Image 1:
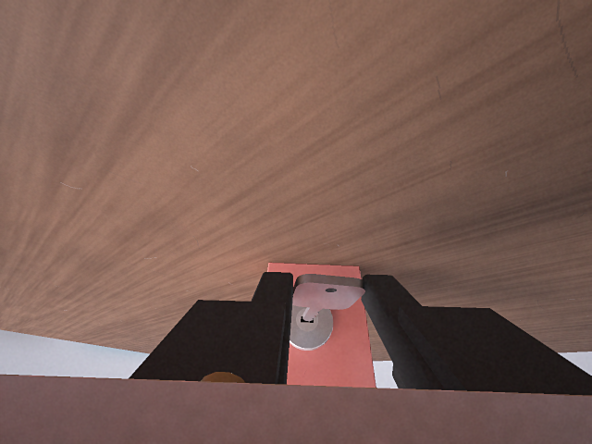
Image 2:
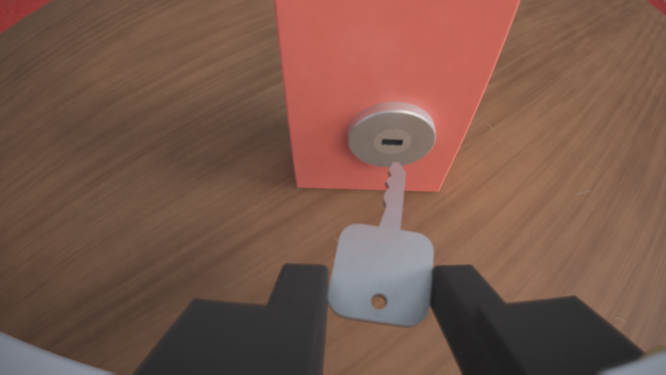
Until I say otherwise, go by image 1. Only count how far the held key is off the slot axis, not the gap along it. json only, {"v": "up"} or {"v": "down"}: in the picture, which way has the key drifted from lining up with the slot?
{"v": "down"}

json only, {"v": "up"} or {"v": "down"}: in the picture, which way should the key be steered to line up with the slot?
{"v": "up"}

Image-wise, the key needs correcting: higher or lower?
Higher

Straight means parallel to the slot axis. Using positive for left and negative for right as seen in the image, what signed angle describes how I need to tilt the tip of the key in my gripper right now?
-9°
